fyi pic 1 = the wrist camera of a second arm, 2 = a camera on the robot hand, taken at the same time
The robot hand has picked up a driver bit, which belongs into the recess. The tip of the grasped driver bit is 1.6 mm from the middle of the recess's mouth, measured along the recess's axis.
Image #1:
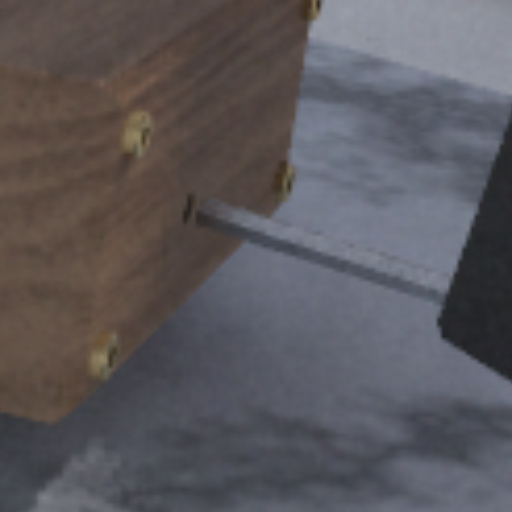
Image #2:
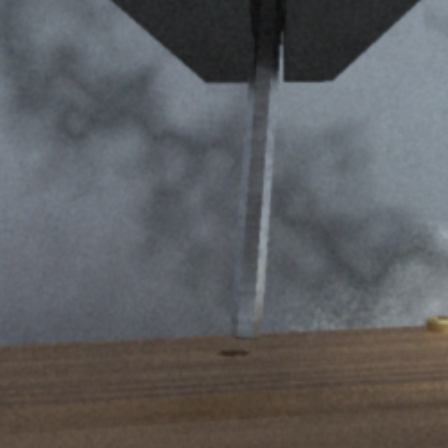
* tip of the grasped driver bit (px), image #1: (200, 210)
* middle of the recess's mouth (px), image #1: (189, 207)
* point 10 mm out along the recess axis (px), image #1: (283, 228)
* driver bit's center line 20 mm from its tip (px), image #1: (383, 270)
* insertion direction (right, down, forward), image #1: [-0.96, -0.19, 0.19]
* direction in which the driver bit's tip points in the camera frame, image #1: [-0.92, -0.27, 0.27]
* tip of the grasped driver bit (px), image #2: (245, 338)
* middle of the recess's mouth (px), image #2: (233, 353)
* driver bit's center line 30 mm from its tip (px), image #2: (264, 58)
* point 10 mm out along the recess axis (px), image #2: (232, 257)
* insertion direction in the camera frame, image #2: [0.01, 1.00, -0.05]
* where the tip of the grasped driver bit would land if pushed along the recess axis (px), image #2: (245, 353)
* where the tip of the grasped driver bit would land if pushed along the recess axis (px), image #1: (186, 207)
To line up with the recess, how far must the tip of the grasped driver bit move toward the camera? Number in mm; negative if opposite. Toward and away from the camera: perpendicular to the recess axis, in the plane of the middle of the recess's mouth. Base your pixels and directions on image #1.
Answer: -1.3
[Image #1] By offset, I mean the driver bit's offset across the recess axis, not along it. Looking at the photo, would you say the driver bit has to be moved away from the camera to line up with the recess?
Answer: Yes
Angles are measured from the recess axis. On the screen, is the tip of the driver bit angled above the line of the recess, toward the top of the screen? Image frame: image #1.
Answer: Yes
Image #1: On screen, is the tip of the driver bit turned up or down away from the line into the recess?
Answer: up
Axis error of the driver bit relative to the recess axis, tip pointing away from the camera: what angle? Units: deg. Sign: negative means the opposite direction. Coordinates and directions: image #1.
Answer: +4
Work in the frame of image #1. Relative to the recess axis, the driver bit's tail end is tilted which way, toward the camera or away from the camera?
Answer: toward
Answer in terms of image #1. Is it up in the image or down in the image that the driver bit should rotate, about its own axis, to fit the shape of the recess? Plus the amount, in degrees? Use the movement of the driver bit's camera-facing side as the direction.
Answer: Can't tell exactly from this view: somewhere between 13 degrees up and 18 degrees down. A closer look or another angle would help.
